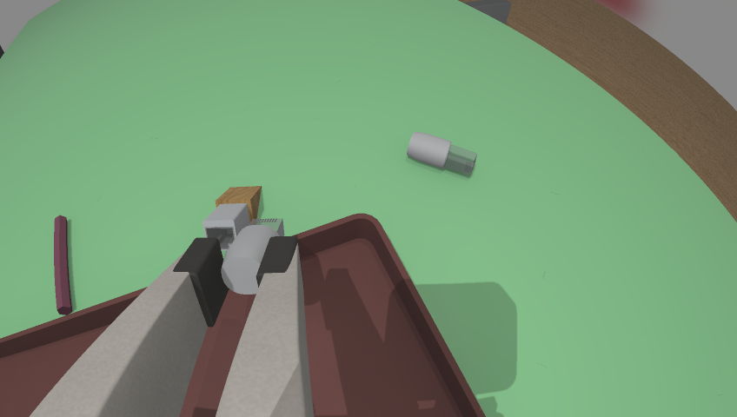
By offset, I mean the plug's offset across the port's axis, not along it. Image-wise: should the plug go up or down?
Down
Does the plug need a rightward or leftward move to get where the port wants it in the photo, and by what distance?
Leftward, 23 mm
